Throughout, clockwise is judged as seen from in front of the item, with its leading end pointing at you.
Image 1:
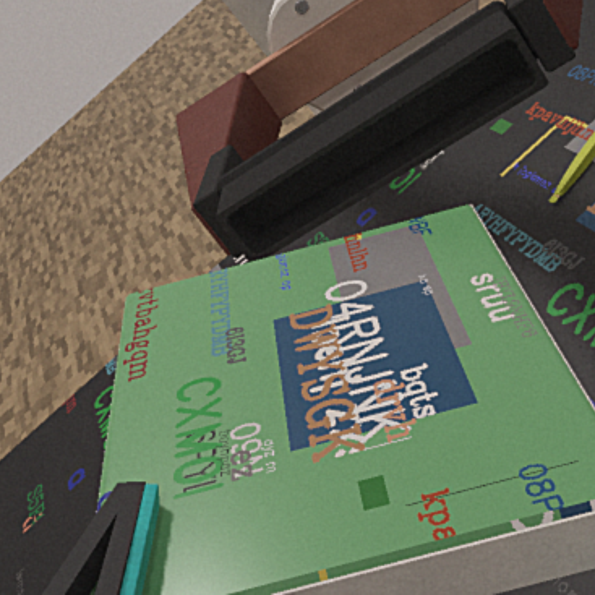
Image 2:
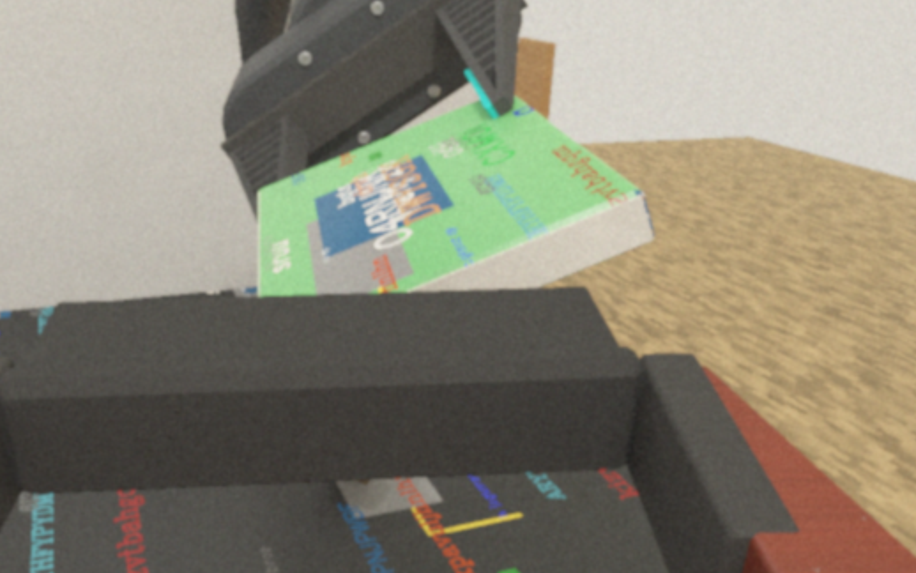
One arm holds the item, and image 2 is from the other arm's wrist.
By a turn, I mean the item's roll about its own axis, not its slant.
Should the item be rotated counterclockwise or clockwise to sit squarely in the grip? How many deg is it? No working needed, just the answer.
counterclockwise, 14°
